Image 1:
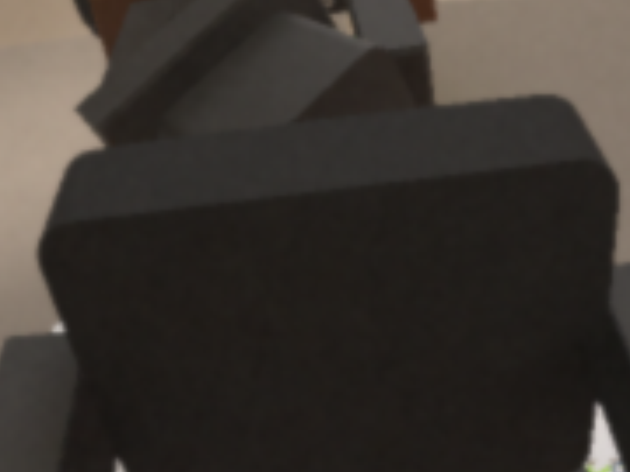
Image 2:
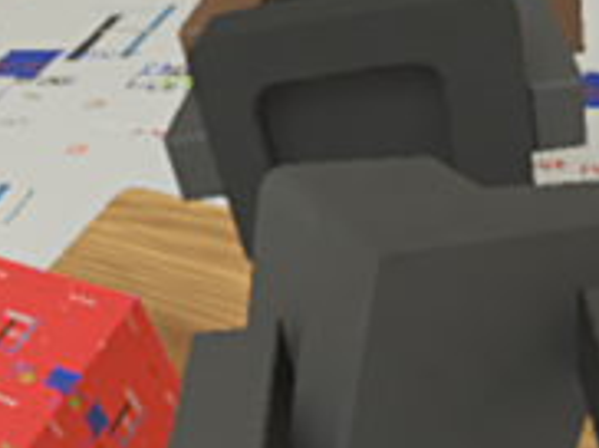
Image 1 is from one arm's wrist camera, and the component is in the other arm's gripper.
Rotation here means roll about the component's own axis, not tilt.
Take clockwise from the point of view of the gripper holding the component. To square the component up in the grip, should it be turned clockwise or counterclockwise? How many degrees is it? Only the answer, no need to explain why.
Counterclockwise, 20°
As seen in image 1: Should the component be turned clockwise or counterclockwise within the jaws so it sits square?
Clockwise
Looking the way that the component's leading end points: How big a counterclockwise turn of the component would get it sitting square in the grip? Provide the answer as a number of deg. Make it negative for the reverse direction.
20
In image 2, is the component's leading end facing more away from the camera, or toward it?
Away
